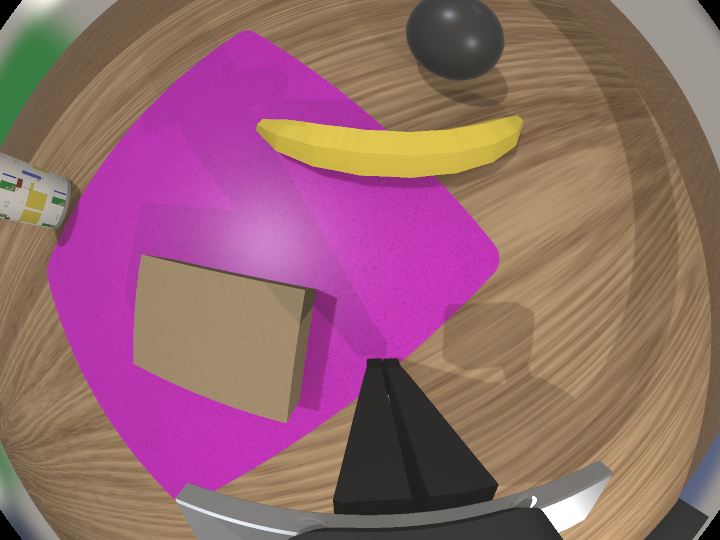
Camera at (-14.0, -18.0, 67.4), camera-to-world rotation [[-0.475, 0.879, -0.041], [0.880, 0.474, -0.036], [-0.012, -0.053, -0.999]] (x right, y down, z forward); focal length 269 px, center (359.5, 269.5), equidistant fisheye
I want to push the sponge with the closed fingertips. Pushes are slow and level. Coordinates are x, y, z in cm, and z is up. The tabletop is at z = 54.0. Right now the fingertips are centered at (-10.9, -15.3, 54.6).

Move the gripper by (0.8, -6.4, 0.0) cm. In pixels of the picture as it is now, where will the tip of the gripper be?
(262, 316)

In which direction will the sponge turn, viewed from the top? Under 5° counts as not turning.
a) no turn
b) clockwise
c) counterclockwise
c
